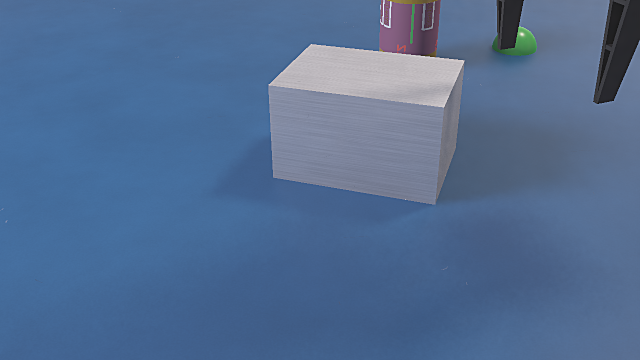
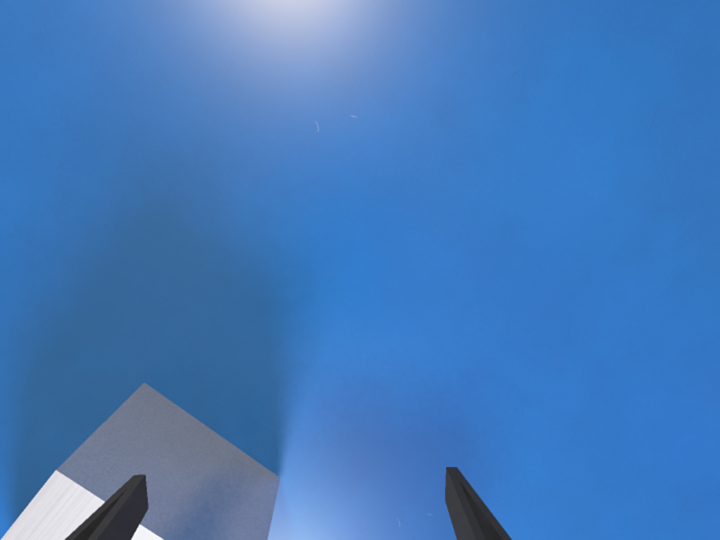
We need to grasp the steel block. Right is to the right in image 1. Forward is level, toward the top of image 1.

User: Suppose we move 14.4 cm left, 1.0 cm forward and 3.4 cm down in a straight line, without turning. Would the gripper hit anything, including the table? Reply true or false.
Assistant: true
